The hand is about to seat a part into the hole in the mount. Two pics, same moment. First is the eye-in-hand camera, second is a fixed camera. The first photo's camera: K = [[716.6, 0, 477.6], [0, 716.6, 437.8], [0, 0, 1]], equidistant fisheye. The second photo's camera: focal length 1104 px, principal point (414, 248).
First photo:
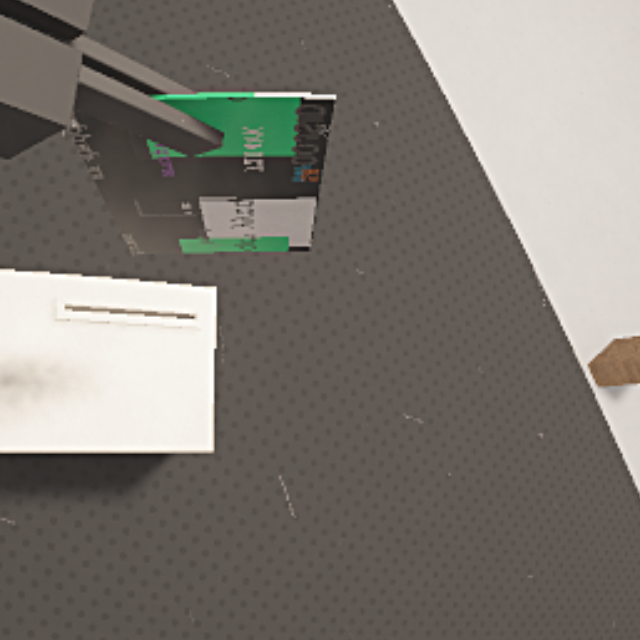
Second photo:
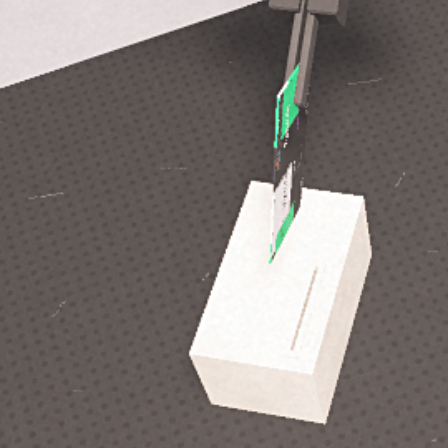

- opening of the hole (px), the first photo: (131, 311)
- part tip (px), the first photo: (220, 250)
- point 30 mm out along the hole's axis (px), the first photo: (148, 297)
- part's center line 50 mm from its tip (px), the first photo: (207, 177)
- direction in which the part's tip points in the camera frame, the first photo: [-0.27, 0.09, 0.96]
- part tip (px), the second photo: (285, 234)
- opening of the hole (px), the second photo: (304, 306)
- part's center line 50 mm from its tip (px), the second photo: (291, 142)
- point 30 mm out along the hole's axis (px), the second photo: (297, 277)
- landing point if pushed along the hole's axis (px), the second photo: (307, 321)
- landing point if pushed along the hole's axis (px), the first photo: (153, 303)

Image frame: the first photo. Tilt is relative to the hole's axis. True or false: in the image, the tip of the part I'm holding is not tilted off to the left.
True

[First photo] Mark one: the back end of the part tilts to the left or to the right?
left

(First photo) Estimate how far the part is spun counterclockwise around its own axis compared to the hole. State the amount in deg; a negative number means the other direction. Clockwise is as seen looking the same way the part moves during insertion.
1

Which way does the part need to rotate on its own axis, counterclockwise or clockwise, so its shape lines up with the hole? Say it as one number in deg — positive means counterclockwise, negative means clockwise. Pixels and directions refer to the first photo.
-1

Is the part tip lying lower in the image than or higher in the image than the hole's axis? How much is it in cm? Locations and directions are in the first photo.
higher, 0.44 cm

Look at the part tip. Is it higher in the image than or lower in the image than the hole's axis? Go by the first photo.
higher

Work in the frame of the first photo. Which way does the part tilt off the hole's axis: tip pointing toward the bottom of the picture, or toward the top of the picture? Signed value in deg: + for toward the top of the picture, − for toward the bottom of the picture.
-4

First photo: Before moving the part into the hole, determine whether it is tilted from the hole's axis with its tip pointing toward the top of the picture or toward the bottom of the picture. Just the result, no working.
down

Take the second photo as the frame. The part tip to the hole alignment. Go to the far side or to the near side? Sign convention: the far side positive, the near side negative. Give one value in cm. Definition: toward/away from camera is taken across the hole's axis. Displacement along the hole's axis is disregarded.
0.98

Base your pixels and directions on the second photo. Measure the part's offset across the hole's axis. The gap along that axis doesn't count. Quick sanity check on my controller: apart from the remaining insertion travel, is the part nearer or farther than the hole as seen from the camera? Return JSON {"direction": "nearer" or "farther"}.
{"direction": "nearer"}
